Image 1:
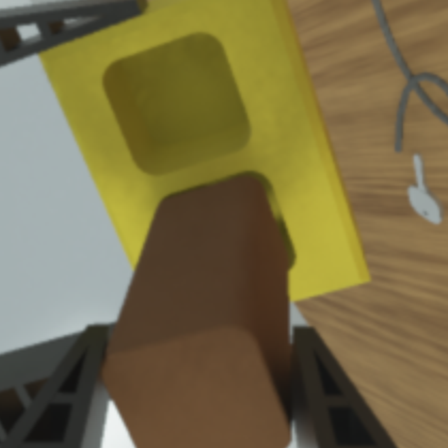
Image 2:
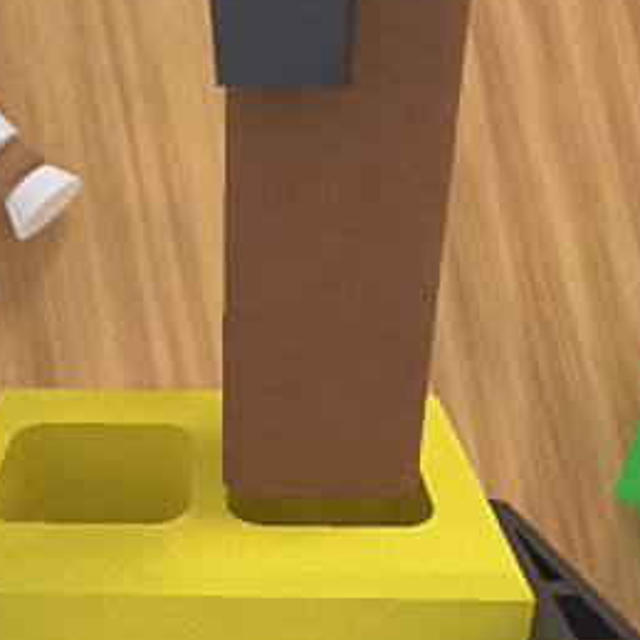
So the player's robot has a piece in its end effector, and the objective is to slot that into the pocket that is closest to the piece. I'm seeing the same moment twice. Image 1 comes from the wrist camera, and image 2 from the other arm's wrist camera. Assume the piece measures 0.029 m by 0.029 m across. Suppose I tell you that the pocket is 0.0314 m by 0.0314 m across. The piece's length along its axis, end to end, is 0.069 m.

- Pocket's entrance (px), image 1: [226, 235]
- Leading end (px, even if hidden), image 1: [222, 236]
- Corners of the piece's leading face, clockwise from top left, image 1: [151, 204], [256, 172], [291, 268], [190, 296]
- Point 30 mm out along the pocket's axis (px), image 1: [218, 292]
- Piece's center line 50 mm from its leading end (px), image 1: [205, 345]
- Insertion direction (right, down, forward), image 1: [0.10, -0.41, 0.91]
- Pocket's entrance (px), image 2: [323, 471]
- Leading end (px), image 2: [313, 449]
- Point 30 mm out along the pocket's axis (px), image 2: [334, 295]
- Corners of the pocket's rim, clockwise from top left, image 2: [225, 424], [403, 426], [442, 528], [226, 525]
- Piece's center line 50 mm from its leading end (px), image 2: [331, 129]
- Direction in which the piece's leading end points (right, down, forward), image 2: [0.00, 0.91, 0.41]
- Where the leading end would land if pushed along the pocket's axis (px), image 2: [311, 472]
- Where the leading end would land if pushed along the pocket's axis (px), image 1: [223, 229]

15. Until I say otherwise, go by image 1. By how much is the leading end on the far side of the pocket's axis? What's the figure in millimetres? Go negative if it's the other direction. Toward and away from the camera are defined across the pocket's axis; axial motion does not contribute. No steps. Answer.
-1.5

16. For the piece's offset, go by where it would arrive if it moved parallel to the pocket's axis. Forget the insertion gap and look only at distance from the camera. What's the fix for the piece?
Move it away from the camera.

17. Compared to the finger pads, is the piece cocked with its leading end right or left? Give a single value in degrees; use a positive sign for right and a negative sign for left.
4.9

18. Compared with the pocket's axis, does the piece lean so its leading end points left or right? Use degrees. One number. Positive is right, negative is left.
0.1

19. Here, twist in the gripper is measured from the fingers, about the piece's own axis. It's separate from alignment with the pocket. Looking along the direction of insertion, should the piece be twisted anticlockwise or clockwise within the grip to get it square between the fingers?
clockwise

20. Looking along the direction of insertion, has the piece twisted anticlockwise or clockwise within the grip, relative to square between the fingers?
anticlockwise

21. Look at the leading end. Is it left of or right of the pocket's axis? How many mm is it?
Left, 1.1 mm

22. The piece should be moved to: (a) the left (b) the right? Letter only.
b
